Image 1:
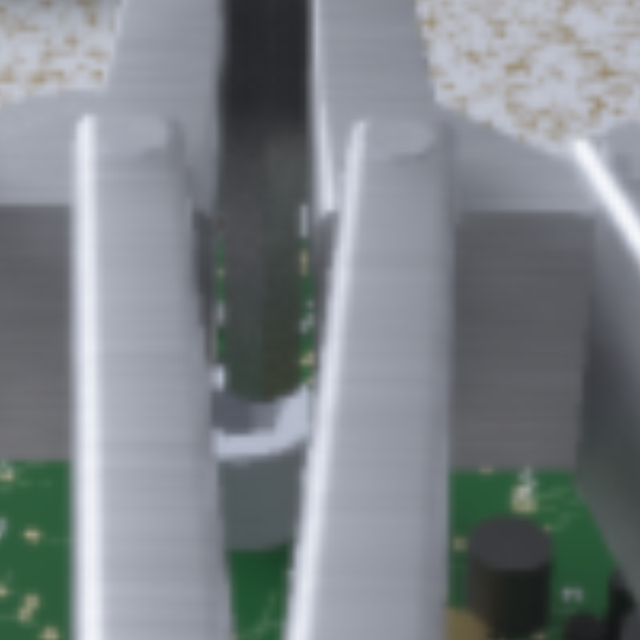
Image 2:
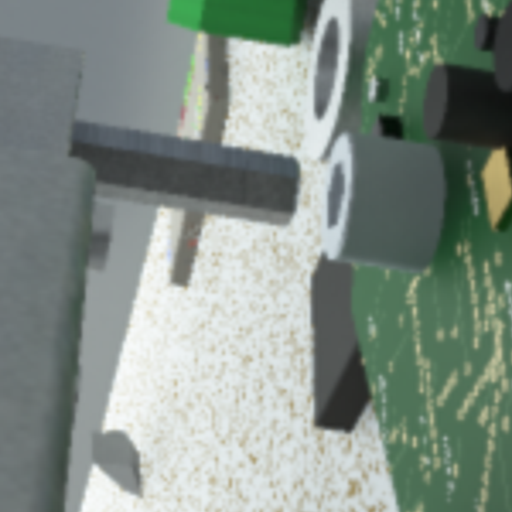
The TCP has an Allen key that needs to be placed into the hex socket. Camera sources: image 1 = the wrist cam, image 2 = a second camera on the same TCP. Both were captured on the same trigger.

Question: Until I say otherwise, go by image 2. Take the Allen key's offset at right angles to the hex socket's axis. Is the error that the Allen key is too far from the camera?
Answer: No
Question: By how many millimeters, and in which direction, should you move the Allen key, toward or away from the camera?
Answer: 3.8 mm away from the camera
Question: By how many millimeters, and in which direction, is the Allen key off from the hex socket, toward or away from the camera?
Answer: 3.8 mm toward the camera
